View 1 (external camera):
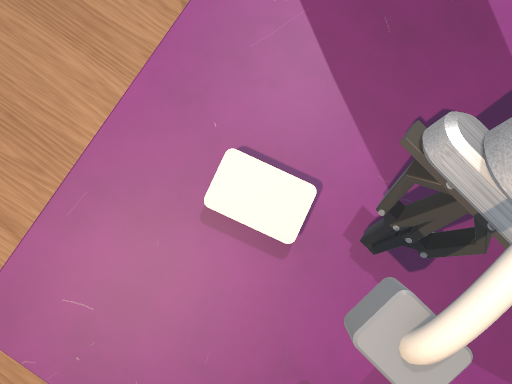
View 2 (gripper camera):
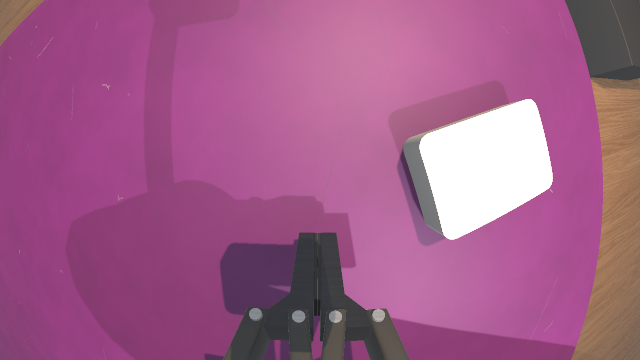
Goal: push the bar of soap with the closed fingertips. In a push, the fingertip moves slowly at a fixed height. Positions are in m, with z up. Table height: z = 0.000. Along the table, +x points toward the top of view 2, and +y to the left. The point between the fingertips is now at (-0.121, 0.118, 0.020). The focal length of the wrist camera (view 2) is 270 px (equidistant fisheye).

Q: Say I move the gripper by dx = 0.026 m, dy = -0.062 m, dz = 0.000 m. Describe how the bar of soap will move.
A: It slides along with almost no turn.

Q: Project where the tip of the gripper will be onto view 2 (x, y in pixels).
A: (445, 187)

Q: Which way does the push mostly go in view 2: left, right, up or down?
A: right

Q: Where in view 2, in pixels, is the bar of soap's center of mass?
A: (485, 163)

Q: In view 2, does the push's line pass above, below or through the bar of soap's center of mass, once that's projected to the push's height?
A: Through it

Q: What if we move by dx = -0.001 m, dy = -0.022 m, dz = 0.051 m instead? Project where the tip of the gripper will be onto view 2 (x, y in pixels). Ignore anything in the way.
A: (392, 297)

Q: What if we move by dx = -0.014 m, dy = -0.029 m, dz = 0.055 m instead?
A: (412, 337)
